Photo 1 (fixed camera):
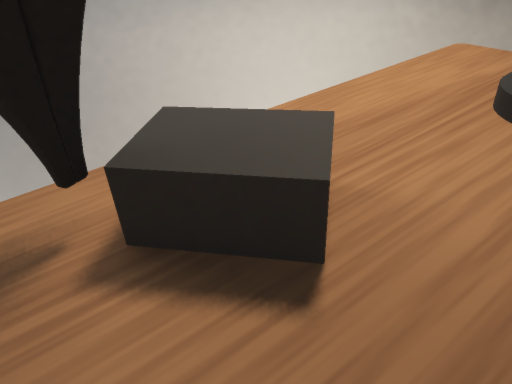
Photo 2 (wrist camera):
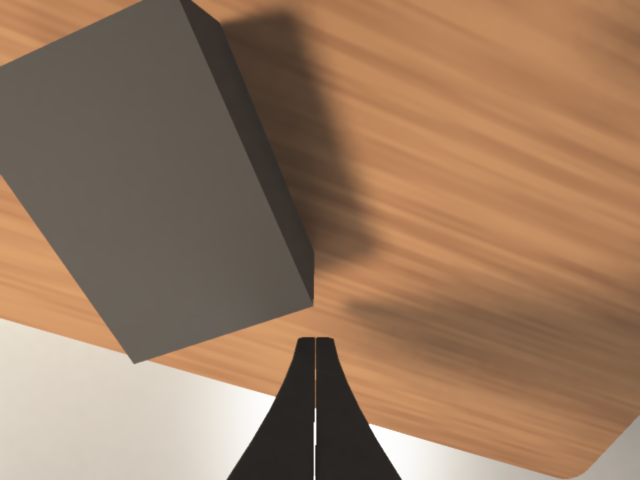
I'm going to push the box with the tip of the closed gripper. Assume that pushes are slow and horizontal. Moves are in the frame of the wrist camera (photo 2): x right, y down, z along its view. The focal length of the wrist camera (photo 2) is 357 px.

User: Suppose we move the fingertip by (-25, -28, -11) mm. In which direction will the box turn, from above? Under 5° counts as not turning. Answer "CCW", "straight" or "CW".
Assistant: straight

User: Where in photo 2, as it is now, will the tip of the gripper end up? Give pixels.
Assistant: (240, 267)

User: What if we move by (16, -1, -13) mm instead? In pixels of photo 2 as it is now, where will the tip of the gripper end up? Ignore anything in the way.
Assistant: (362, 351)
